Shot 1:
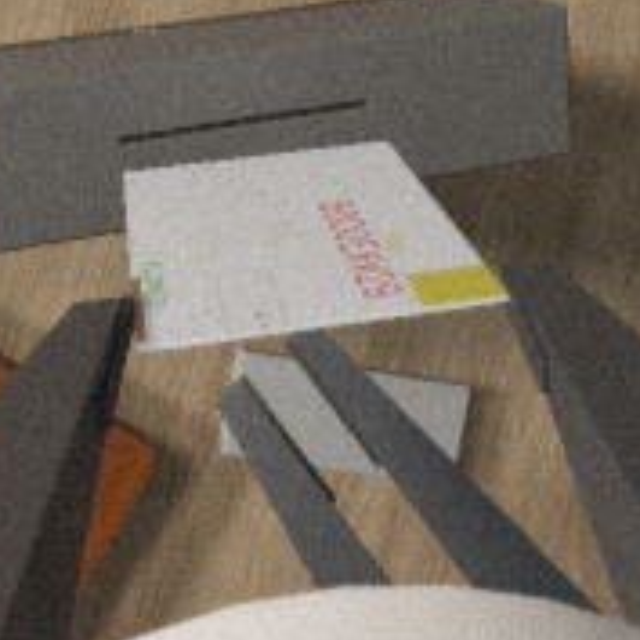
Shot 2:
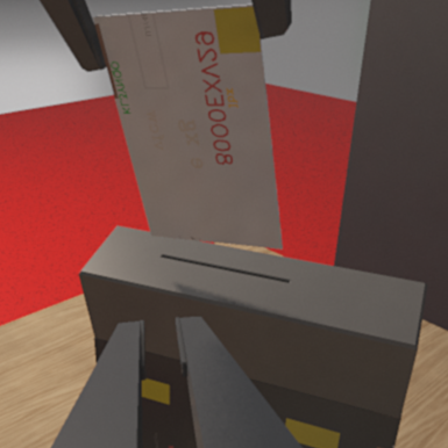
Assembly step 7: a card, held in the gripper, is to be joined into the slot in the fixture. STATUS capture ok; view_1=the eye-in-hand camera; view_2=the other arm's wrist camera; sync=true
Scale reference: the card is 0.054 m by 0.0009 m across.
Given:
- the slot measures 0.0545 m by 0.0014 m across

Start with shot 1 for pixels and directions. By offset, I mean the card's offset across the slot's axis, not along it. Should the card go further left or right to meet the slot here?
right
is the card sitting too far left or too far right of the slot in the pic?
too far left
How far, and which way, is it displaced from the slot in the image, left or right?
1.5 mm left
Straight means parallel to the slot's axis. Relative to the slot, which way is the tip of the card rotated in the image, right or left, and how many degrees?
Right, 6.1 degrees
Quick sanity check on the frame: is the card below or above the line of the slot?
Below
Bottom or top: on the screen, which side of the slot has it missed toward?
bottom
